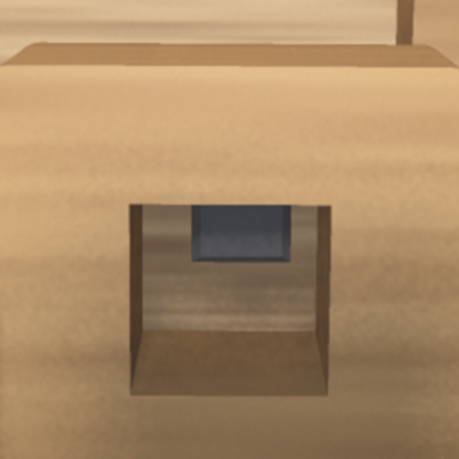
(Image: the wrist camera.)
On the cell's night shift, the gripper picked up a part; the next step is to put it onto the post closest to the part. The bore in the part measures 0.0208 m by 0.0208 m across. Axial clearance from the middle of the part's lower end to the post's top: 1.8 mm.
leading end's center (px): (229, 247)
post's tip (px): (241, 217)
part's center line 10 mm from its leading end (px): (229, 280)
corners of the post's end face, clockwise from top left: (201, 177), (282, 178), (281, 256), (200, 256)
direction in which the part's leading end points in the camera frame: [-0.01, -0.12, 0.99]
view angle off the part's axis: 20°
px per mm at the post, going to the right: 8.3
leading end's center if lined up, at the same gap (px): (241, 222)
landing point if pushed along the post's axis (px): (229, 242)

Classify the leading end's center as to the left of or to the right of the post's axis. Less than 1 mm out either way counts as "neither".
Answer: left

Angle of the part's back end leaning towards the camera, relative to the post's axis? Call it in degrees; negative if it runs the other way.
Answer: 0

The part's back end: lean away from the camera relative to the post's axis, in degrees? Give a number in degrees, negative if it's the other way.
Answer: 0

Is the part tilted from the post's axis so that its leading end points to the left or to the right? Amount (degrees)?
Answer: 0°

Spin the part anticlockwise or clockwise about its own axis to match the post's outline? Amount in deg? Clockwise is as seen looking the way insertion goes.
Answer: 0°

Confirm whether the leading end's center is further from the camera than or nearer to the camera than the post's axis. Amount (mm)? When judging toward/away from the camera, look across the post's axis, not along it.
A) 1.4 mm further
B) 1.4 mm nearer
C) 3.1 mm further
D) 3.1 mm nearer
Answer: C

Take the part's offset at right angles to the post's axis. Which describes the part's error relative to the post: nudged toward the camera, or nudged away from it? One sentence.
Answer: It's nudged away from the camera.
